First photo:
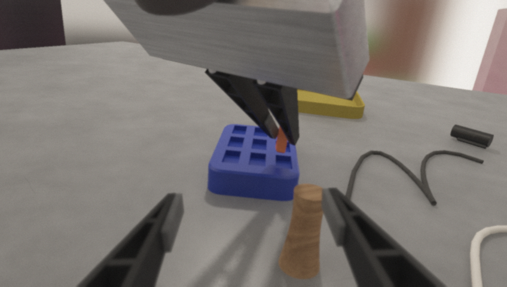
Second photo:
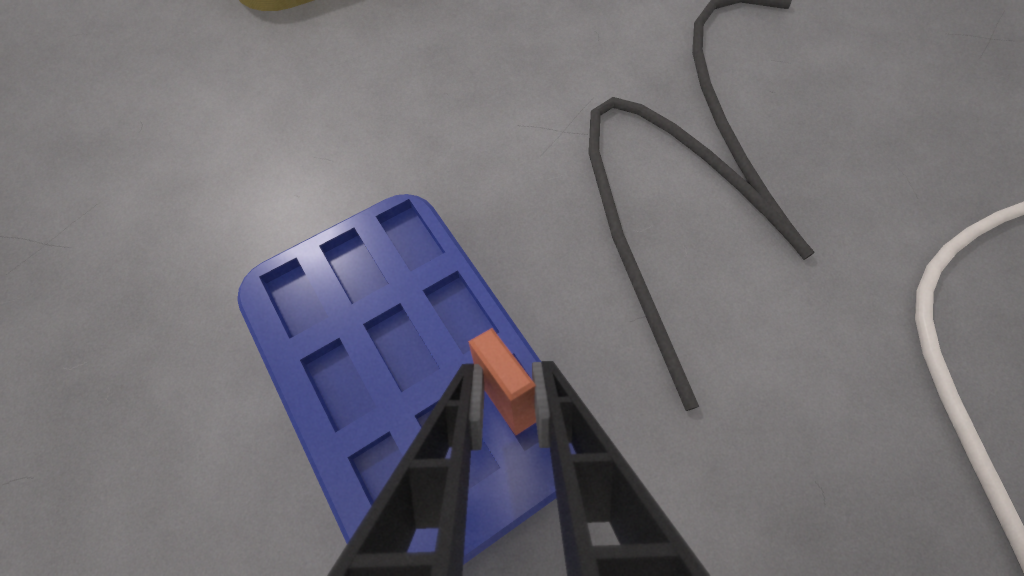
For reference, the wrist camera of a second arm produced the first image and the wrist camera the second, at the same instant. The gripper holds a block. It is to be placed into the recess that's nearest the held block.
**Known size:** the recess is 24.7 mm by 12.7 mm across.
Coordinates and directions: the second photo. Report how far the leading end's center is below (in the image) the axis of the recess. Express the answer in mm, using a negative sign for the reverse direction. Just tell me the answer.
2.3
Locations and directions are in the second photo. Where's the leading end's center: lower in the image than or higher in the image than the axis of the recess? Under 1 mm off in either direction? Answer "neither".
Lower
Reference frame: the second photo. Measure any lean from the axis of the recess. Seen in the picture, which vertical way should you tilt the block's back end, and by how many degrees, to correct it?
Down, 13°
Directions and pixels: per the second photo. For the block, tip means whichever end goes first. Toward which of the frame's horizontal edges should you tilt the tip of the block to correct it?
Toward the top edge
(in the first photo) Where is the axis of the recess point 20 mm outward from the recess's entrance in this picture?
[286, 137]
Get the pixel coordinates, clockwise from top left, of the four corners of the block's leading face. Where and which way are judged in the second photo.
[482, 382], [497, 373], [532, 421], [516, 432]
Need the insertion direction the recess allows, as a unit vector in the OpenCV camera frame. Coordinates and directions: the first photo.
[-0.08, 0.93, 0.36]
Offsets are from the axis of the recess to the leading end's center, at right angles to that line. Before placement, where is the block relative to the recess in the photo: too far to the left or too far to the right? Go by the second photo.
It's too far to the left.
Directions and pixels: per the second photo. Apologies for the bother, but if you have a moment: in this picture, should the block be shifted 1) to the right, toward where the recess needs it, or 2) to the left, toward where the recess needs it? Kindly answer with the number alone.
1
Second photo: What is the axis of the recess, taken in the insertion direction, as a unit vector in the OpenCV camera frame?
[0.01, 0.41, 0.91]
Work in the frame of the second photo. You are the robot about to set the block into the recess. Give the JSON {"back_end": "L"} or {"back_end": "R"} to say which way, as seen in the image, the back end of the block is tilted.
{"back_end": "L"}
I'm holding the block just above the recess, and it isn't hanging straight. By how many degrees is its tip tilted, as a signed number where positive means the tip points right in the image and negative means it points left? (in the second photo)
3°
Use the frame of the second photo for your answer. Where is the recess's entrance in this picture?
[519, 400]
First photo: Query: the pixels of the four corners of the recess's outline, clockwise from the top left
[275, 154], [291, 156], [292, 169], [275, 167]
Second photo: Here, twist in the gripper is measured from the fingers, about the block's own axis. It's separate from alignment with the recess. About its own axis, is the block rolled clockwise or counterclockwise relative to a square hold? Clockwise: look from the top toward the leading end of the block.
Counterclockwise
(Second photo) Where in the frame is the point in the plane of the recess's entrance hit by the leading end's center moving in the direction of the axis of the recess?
[507, 408]
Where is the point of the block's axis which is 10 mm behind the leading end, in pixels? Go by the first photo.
[282, 138]
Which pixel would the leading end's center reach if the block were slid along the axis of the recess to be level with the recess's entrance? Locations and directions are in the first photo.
[278, 161]
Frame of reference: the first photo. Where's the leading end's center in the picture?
[279, 150]
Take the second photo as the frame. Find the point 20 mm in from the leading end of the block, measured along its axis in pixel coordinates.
[501, 363]
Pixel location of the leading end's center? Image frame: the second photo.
[506, 401]
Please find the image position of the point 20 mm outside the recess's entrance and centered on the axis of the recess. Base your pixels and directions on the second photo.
[519, 382]
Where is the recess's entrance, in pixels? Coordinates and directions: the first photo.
[283, 161]
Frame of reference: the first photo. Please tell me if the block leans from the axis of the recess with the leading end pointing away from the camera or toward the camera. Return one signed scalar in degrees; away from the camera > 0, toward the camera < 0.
-13
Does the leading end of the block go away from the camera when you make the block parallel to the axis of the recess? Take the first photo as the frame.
Yes
